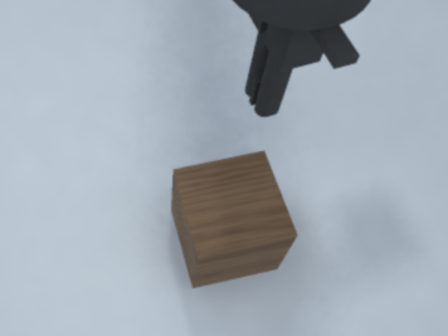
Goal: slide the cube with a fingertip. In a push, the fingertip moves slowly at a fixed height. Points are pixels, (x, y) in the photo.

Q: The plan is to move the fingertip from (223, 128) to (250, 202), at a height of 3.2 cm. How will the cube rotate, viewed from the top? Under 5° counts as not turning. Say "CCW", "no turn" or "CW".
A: CW
